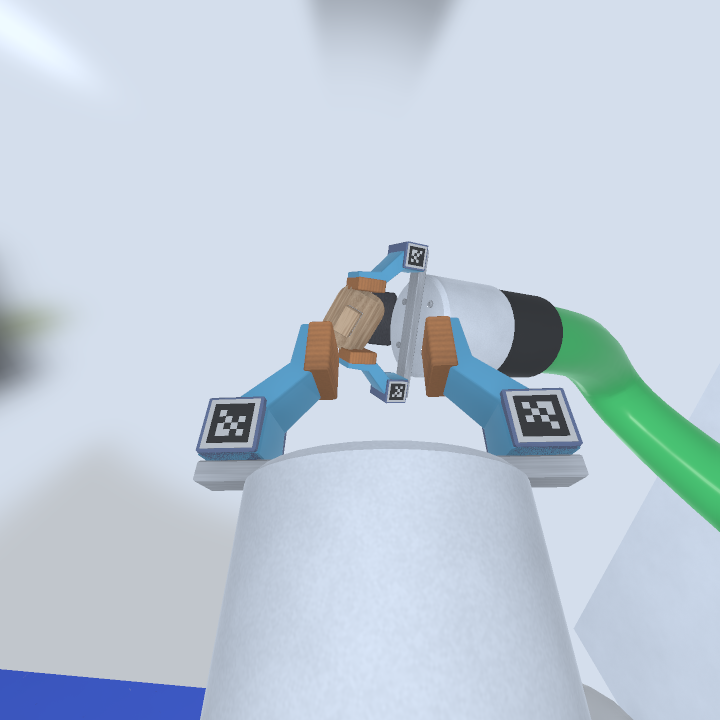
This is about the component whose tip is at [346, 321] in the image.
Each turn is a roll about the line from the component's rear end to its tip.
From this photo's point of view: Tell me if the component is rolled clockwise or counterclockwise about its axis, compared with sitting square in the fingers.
Clockwise
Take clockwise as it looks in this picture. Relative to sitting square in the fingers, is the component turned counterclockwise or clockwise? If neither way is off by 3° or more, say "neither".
Clockwise
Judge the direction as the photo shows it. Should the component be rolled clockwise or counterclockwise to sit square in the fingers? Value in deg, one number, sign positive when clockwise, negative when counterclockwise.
-24
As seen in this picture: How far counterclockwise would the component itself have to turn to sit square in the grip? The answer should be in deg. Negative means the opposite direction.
+24
